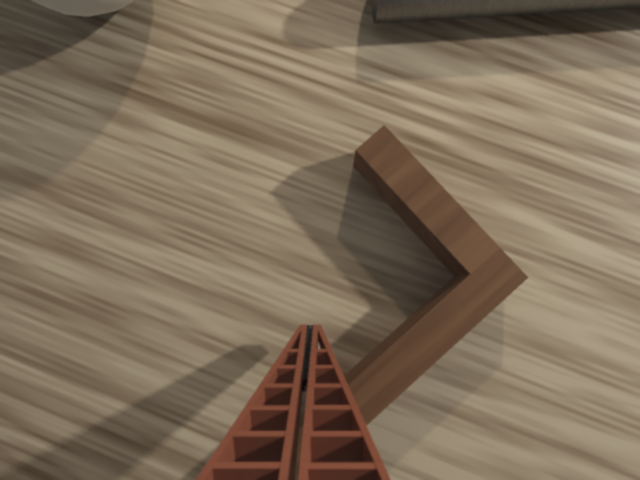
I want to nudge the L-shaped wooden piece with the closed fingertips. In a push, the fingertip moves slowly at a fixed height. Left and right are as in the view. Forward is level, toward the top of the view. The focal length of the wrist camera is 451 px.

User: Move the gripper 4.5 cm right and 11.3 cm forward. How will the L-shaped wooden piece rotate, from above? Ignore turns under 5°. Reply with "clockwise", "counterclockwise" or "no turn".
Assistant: clockwise

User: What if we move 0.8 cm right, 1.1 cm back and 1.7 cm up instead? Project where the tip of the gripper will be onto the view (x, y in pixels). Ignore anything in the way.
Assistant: [331, 366]

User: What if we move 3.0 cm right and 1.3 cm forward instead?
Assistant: [387, 296]
